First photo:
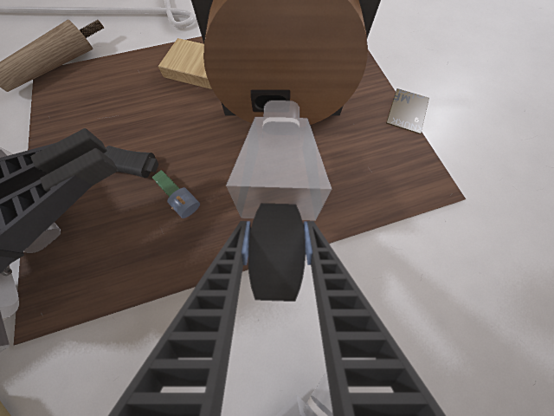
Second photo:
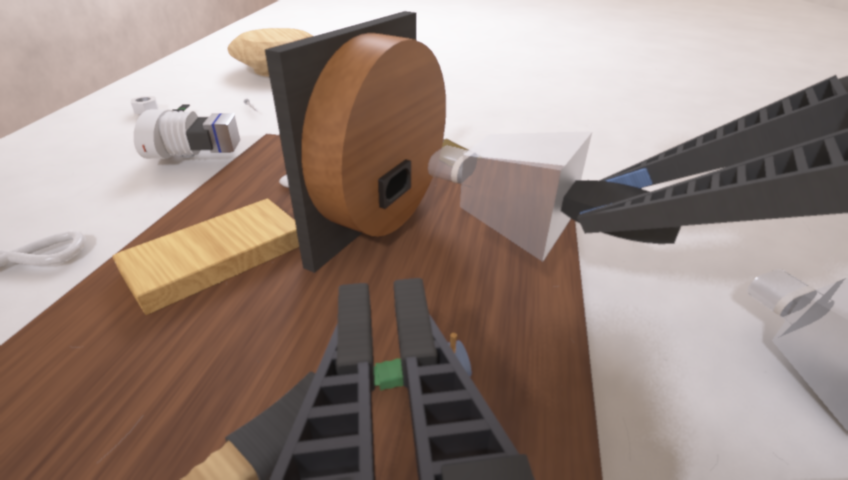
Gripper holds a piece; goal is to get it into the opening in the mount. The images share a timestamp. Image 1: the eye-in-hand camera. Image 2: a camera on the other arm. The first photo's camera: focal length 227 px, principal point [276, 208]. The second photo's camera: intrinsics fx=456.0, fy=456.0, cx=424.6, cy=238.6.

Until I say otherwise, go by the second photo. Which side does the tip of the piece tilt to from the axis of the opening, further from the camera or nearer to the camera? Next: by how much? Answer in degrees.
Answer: further, 2°
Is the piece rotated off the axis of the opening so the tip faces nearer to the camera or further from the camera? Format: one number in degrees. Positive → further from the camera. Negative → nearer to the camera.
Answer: 2
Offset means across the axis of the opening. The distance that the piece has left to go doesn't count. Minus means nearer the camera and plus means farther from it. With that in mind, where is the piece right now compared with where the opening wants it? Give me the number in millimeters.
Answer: -1.7 mm
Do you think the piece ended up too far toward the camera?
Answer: Yes
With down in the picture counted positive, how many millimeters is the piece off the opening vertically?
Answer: -16.9 mm
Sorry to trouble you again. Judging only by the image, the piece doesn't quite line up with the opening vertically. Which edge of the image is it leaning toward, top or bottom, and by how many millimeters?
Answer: Top, 16.9 mm
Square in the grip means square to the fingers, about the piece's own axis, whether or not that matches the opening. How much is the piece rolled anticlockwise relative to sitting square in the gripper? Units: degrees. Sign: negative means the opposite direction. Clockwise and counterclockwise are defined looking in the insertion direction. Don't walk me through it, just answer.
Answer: 0
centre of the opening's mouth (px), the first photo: [270, 103]
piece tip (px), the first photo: [281, 107]
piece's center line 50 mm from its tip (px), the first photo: [279, 182]
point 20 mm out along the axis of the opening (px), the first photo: [270, 126]
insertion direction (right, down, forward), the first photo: [0.00, -0.94, 0.35]
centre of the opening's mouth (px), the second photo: [398, 184]
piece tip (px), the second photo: [438, 160]
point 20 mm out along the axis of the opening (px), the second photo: [432, 194]
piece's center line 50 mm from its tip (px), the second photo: [537, 187]
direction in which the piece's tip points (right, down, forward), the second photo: [-0.85, -0.31, 0.42]
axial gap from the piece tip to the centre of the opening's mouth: 18.9 mm
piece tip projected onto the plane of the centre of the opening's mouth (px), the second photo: [405, 151]
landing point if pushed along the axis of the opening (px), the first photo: [281, 84]
